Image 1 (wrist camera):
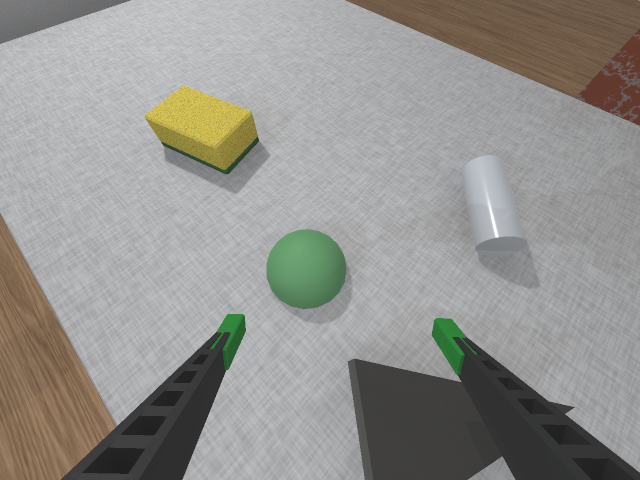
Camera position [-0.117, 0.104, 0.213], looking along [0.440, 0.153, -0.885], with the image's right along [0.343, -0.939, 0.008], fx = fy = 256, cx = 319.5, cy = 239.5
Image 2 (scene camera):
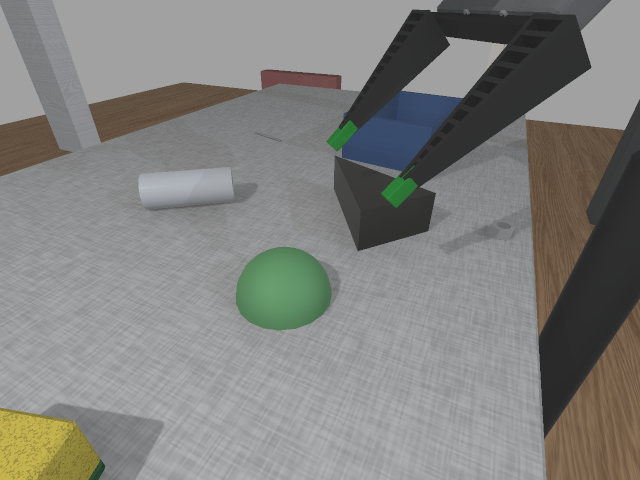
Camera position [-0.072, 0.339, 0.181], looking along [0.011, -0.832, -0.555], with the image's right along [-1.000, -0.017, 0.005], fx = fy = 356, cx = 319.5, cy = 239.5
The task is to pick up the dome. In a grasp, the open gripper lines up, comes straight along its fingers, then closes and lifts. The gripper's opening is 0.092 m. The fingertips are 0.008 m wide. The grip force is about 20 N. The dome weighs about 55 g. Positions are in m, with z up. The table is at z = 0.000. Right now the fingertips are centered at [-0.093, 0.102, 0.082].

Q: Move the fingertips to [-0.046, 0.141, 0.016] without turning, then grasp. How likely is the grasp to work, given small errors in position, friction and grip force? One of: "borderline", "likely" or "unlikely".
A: borderline
